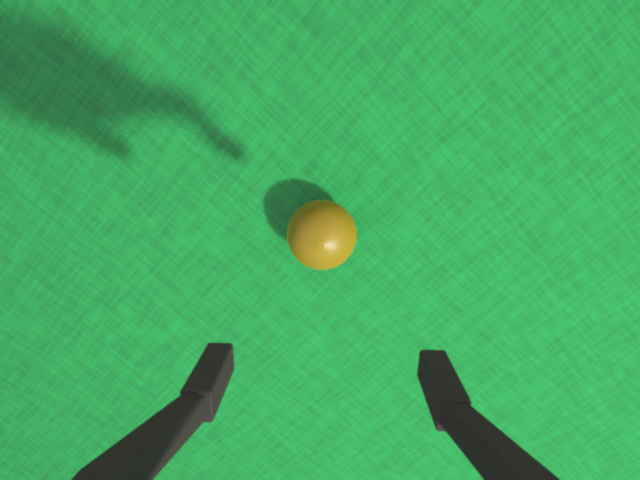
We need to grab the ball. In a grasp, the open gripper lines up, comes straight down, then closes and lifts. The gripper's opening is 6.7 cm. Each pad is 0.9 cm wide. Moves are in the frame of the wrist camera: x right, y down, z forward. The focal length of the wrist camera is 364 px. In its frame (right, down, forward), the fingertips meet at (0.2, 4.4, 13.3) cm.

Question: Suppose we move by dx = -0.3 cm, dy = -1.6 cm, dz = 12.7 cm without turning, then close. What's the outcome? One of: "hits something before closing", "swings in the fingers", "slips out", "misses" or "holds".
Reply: misses

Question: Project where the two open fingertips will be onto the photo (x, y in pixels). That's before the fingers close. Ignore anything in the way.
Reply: (271, 277) and (365, 280)

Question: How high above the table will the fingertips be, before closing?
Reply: 3.0 cm
